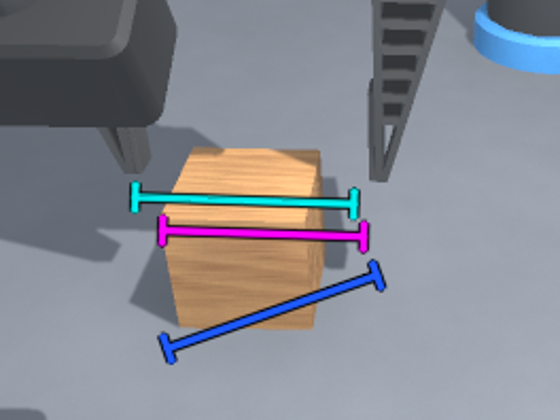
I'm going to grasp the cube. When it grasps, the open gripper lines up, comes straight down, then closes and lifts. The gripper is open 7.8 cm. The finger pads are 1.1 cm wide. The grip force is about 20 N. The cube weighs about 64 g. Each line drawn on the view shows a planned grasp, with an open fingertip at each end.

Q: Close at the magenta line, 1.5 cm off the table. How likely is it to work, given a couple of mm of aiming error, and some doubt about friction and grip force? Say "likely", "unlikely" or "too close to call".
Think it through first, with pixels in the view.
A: Open fingertips: (162, 230) and (363, 236)
Way in: clear.
The fingers overlap it by 3.2 cm from their tips.
Width at the pads: 4.6 cm
Once gripped, the pads press on it head-on.
Weight: about 64 g
Center of mass: (251, 236), 1.4 cm horizontally from the middle of where it's gripped
The pads can hold that.
Answer: likely
